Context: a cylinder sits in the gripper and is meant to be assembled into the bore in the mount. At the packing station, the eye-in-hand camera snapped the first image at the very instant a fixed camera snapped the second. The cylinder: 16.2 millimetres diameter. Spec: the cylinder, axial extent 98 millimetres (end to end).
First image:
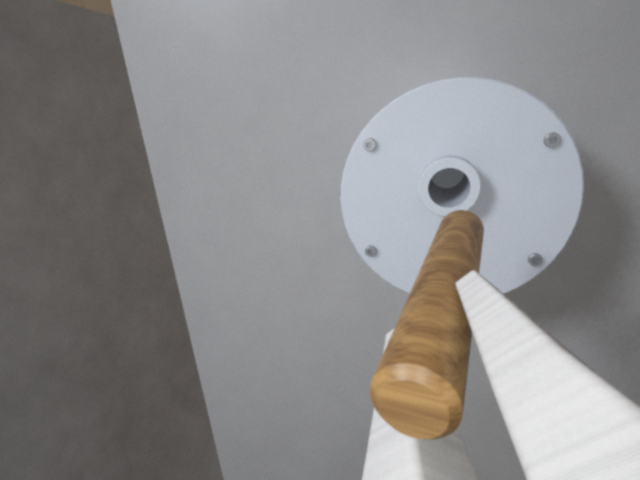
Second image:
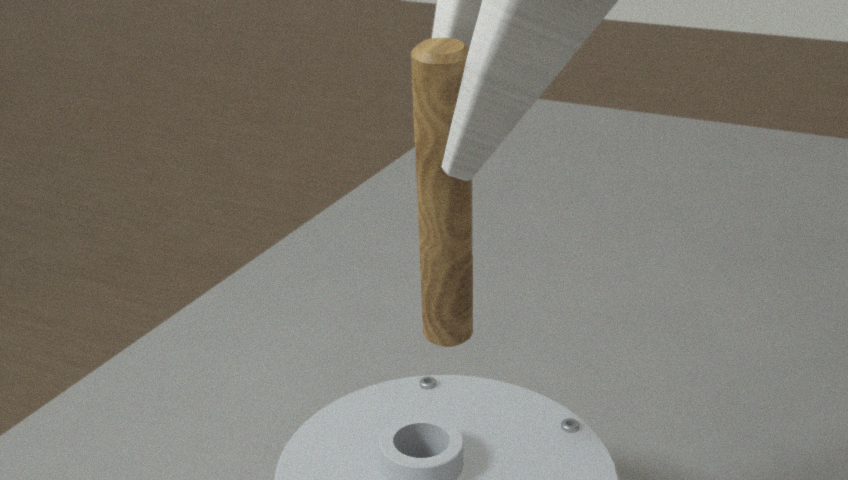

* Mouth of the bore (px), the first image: (448, 188)
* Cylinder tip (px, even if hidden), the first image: (461, 228)
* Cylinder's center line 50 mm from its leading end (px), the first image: (445, 286)
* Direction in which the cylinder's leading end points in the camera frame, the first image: [0.40, -0.34, 0.85]
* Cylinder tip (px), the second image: (448, 335)
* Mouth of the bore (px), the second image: (421, 440)
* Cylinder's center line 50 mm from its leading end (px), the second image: (444, 200)
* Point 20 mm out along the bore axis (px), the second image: (421, 390)
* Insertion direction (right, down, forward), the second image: [0.00, 0.91, 0.42]
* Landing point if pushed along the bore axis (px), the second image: (446, 439)
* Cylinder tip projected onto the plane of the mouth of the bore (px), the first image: (456, 203)
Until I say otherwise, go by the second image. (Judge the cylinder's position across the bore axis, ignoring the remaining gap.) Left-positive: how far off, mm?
-8.6 mm
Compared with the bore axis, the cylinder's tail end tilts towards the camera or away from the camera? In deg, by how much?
Towards, 8 degrees
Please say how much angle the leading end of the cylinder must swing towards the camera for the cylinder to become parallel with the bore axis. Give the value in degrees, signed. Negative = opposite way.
+8
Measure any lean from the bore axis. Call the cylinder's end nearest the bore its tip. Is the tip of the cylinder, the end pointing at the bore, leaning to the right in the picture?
Yes
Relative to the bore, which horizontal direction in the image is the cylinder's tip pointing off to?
Right
